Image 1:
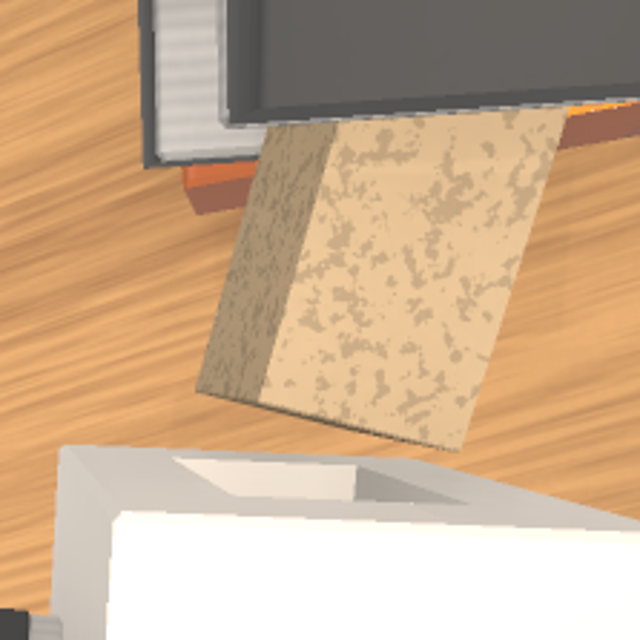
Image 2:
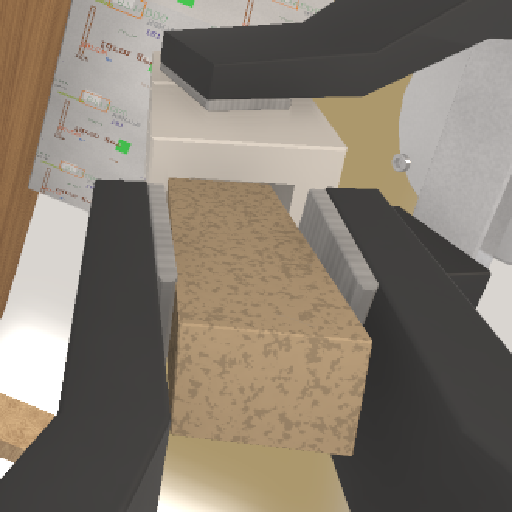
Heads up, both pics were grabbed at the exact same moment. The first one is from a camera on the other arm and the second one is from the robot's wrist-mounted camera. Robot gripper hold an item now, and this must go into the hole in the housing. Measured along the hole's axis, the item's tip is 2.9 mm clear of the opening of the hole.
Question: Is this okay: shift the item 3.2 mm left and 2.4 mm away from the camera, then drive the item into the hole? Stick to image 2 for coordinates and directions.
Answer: Not yet. That move goes the wrong way. Tilt the item's rear end 2.5° left and 11.2° away from the camera, pivoting on its tip. Move the item 3.2 mm right and 2.4 mm away from the camera. Then push it straight in.

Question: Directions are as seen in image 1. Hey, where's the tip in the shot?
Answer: (311, 419)

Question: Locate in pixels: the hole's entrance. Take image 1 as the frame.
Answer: (303, 478)

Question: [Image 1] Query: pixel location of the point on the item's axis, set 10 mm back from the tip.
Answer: (363, 242)

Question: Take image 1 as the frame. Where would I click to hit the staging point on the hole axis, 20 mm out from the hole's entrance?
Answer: (340, 83)

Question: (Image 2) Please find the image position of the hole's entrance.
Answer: (237, 213)

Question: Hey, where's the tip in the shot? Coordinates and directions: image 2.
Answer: (214, 213)

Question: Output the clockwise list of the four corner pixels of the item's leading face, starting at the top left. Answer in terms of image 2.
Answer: (168, 177), (269, 183), (261, 250), (163, 242)

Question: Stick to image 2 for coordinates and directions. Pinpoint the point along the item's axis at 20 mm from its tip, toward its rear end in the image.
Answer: (232, 273)

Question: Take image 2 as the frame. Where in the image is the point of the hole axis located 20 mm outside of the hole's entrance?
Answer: (258, 298)

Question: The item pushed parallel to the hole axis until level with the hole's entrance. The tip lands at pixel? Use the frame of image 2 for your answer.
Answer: (213, 203)

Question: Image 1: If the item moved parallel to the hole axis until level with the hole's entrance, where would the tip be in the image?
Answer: (306, 470)

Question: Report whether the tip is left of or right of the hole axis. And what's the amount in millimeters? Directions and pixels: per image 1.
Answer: Right, 0.1 mm

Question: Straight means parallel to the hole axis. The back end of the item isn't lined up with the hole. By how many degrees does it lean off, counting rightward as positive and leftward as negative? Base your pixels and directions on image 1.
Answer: +10.6°

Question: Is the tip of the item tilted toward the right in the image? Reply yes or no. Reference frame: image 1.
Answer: no
